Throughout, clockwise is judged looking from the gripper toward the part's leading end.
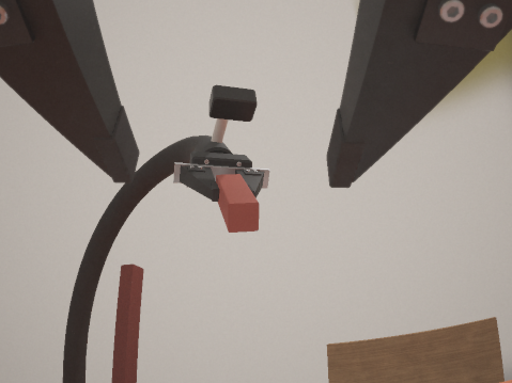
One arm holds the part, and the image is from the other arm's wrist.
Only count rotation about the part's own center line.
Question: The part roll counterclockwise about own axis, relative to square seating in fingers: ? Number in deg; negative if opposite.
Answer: -6
